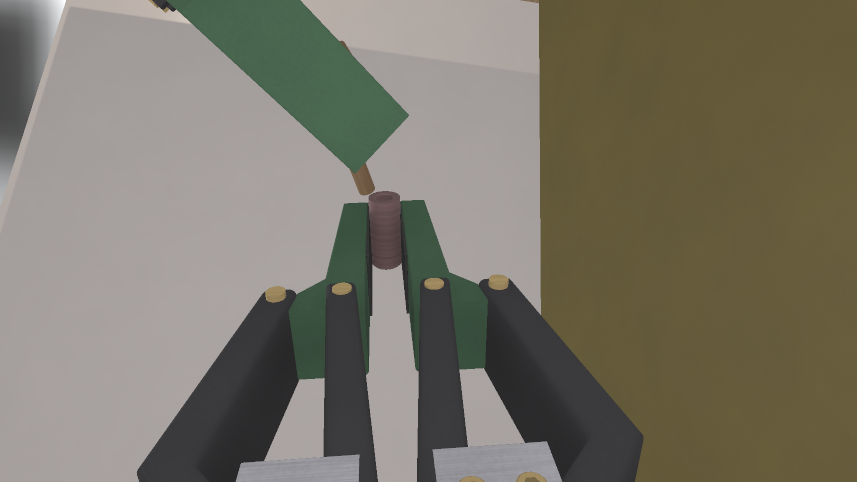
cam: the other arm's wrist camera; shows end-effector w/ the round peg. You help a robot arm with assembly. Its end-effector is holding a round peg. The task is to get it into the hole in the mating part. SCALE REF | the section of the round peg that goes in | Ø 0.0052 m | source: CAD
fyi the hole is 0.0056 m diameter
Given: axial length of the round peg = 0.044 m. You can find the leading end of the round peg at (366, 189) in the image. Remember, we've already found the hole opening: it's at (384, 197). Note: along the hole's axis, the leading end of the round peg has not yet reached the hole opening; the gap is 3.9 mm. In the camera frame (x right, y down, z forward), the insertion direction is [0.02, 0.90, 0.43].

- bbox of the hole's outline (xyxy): [375, 193, 392, 200]
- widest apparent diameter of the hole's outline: 18 px
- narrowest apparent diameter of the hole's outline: 7 px
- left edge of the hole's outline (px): (375, 197)
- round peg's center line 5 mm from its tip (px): (362, 177)
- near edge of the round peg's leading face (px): (367, 194)
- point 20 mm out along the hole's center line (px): (381, 135)
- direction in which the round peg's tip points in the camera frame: [0.24, 0.73, 0.64]
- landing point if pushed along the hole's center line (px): (367, 201)
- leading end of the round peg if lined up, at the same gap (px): (383, 185)
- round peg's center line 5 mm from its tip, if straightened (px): (366, 174)

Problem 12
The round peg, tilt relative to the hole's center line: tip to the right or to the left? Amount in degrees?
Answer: right, 14°

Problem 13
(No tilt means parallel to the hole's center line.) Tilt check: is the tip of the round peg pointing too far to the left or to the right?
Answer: right

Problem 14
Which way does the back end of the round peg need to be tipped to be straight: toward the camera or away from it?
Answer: The back end needs to be tipped away from the camera.

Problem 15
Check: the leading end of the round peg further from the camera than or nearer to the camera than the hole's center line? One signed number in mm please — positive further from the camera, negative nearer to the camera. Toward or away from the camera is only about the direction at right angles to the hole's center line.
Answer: -2.8

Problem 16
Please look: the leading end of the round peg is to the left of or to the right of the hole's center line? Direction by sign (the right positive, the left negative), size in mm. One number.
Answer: -5.2
